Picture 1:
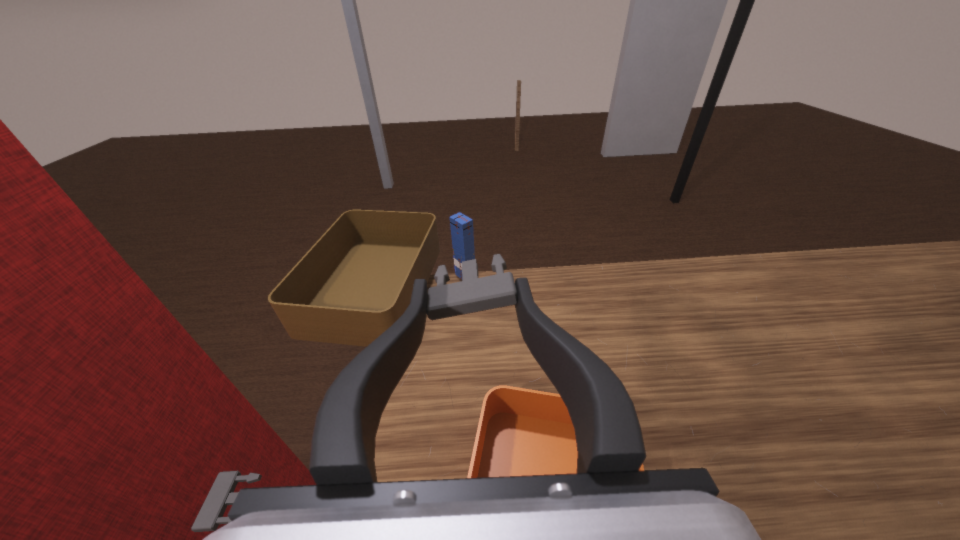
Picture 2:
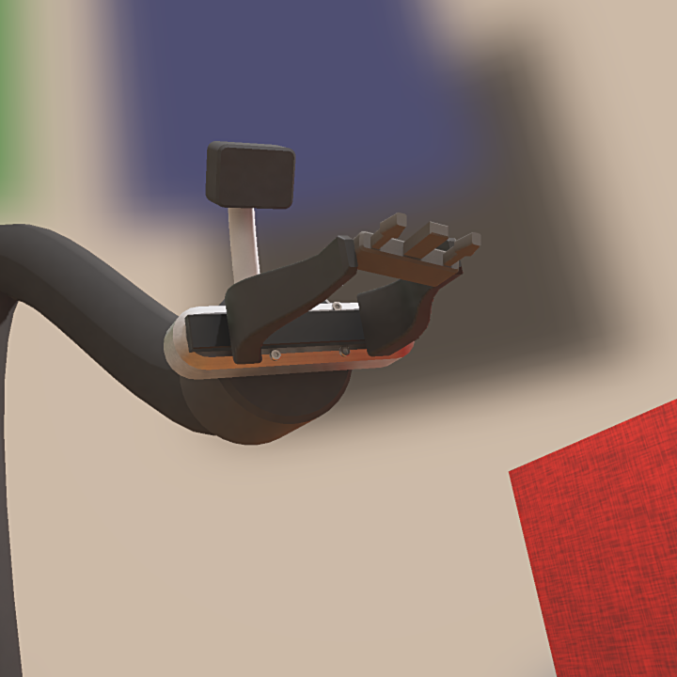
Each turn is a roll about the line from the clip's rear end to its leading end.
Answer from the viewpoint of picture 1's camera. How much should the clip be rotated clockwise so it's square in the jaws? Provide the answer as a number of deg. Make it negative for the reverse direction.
13
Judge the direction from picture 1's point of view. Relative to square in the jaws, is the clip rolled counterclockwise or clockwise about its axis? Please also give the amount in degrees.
Counterclockwise, 13°
